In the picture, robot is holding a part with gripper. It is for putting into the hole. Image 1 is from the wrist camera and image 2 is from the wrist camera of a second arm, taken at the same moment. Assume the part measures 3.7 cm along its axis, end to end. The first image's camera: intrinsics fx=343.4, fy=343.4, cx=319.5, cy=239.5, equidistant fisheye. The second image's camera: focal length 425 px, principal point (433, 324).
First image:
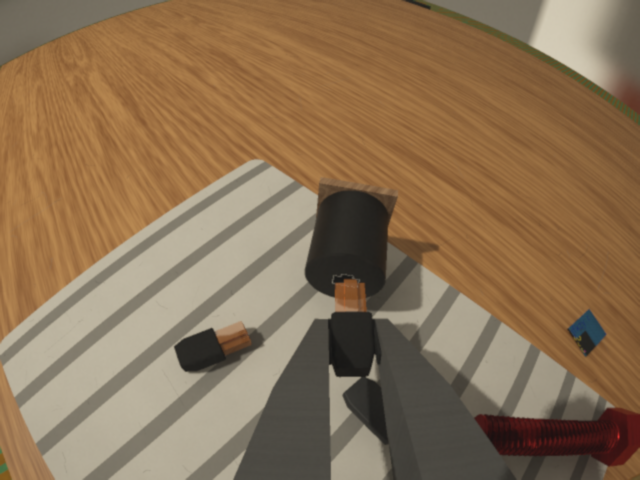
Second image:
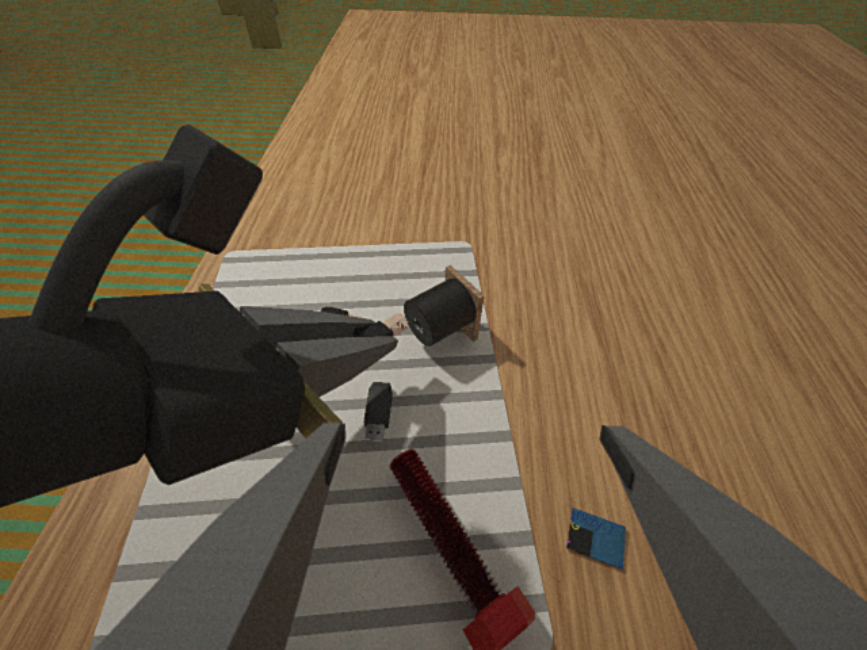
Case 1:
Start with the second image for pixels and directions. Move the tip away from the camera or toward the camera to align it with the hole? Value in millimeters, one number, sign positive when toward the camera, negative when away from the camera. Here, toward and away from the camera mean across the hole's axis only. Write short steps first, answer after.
The second image: tip at (403, 320), hole at (417, 326)
The first image: tip at (349, 287), hole at (345, 281)
Let g be the gap along the axis, d the offset away from the second image's camera, and s the offset downward in the second image
s ≈ -8.7 mm
In the second image it looks 7.2 mm out along the axis: 0.94 g + 0.35 d + 0.01 s = 7.2
In the first image it looks 1.8 mm across the axis (right is positive): -0.62 d + 0.79 s = 1.8
Solving: g = 13.0 mm, d = -14.0 mm
Answer: -14.0
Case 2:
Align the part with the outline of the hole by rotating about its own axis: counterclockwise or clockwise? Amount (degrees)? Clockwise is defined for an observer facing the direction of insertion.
Clockwise, 5°
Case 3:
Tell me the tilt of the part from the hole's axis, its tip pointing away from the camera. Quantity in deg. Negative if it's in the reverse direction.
8
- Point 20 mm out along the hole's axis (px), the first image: (340, 319)
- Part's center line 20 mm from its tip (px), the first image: (351, 330)
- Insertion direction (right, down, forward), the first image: [0.16, -0.76, 0.63]
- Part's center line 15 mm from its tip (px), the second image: (386, 331)
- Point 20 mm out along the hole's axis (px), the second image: (395, 338)
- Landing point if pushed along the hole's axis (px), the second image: (418, 312)
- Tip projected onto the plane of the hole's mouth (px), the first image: (352, 261)
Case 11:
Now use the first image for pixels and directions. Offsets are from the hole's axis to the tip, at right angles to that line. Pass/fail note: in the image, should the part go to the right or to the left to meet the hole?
To the left
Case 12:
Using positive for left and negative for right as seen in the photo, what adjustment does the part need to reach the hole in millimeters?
+2.0 mm
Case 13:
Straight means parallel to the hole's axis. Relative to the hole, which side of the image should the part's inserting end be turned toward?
Right
